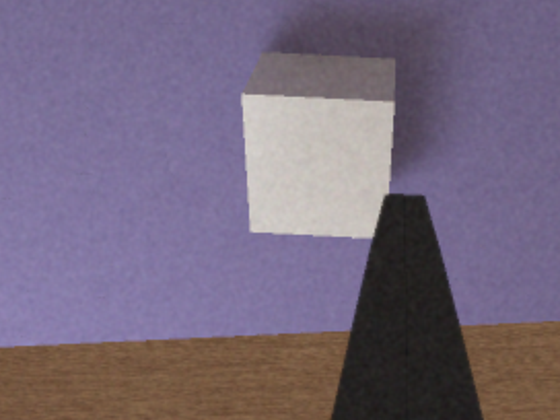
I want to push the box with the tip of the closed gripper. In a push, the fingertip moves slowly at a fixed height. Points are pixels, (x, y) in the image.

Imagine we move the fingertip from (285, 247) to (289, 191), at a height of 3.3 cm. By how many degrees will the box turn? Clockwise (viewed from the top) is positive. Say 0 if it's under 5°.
7
